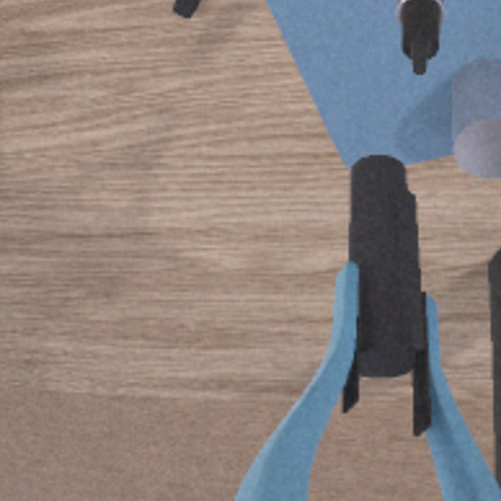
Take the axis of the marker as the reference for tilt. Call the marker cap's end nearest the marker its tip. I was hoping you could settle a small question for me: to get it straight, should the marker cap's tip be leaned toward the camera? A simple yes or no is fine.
No
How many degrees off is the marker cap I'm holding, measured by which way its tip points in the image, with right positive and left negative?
-4°
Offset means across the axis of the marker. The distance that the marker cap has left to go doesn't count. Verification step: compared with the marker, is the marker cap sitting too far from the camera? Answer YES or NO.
YES
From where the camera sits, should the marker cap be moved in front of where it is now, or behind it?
in front
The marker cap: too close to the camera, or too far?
Too far
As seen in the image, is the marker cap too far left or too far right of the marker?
Too far left
